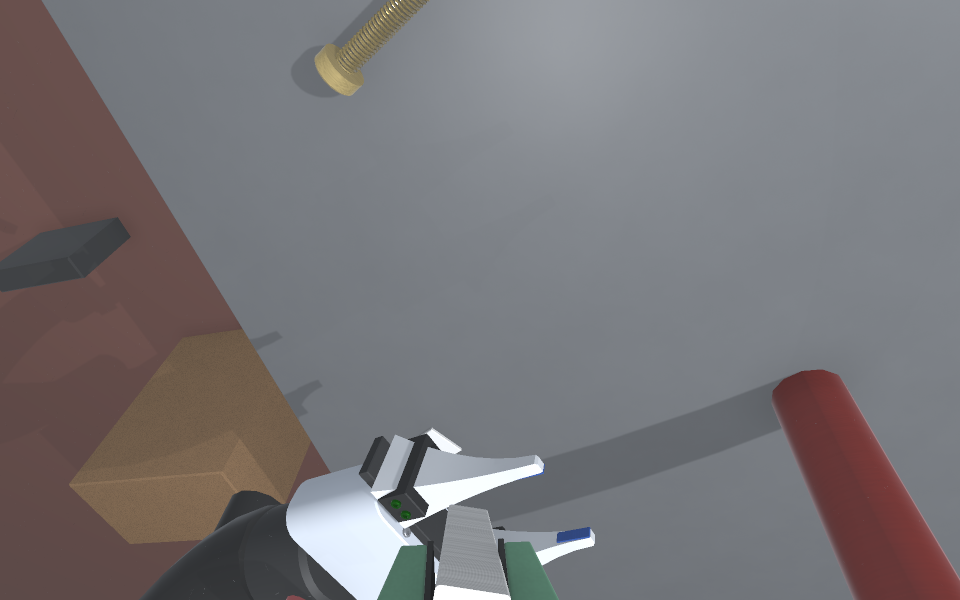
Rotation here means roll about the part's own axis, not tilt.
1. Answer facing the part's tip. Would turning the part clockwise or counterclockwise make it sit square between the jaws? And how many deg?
clockwise, 10 degrees
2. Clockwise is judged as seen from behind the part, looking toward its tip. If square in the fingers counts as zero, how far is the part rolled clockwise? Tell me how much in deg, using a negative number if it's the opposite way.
10
